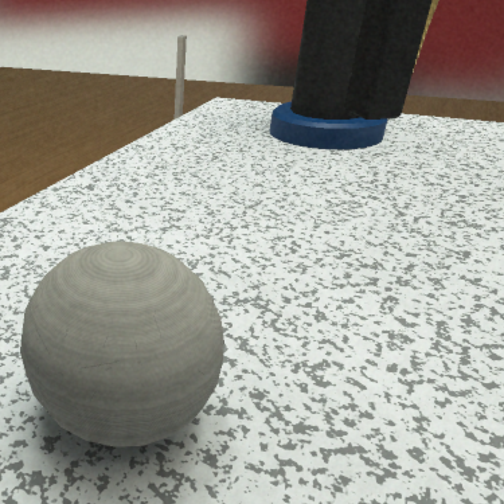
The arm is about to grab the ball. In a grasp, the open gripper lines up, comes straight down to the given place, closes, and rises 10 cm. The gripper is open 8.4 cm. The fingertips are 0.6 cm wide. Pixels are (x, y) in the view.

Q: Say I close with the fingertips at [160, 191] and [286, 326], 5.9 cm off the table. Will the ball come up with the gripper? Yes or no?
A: No
